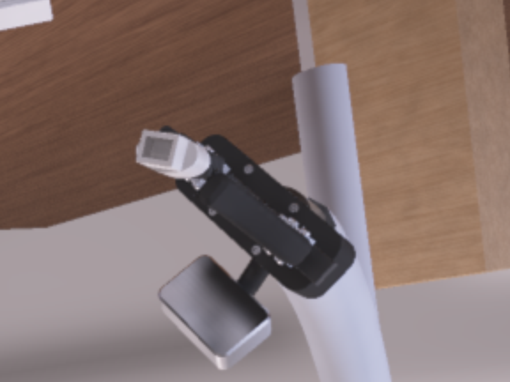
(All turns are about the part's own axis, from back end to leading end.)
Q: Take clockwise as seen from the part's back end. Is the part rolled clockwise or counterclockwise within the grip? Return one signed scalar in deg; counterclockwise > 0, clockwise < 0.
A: -27

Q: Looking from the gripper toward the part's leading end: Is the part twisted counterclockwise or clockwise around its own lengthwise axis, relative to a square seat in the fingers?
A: Clockwise

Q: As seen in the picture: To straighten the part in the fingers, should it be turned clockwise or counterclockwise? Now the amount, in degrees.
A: 27 deg clockwise
